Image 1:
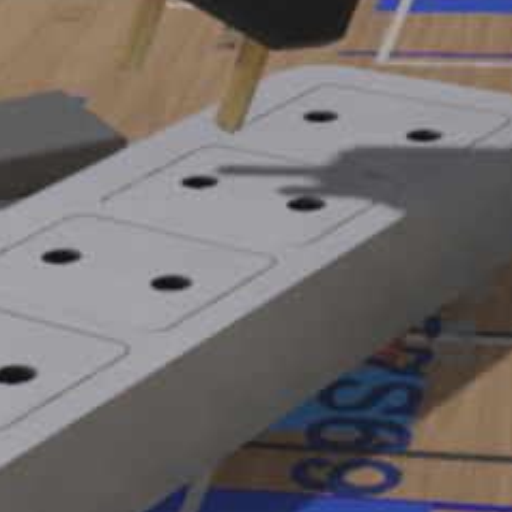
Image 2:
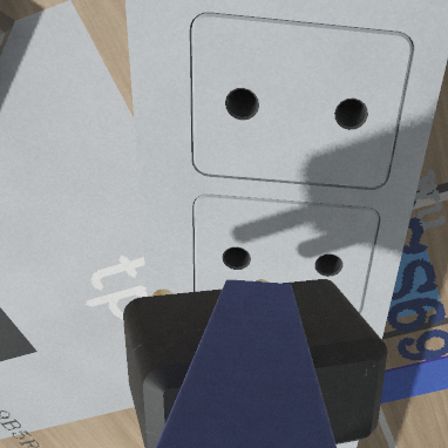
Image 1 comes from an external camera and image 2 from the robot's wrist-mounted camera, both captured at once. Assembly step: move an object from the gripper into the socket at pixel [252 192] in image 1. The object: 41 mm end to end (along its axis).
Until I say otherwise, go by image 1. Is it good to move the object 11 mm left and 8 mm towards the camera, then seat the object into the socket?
No. That move goes the wrong way. Tilt the object's rear end 22° left, pivoting on its tip. Shift the object 11 mm right and 8 mm towards the camera. Then guide it straight in.
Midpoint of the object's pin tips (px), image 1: (176, 97)
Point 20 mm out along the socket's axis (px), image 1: (249, 57)
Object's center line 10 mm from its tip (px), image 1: (200, 33)
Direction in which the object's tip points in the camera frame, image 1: [-0.33, 0.79, 0.52]
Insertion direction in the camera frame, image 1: [0.06, 0.83, 0.55]
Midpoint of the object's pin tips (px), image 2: (212, 293)
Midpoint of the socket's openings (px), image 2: (282, 261)
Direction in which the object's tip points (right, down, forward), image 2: [-0.34, -0.50, 0.79]
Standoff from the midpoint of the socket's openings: 12 mm
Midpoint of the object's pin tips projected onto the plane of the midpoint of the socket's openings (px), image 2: (217, 255)
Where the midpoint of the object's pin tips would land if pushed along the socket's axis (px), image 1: (180, 176)
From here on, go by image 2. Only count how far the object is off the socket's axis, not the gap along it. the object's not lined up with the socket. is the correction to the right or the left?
to the right
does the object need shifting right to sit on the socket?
yes
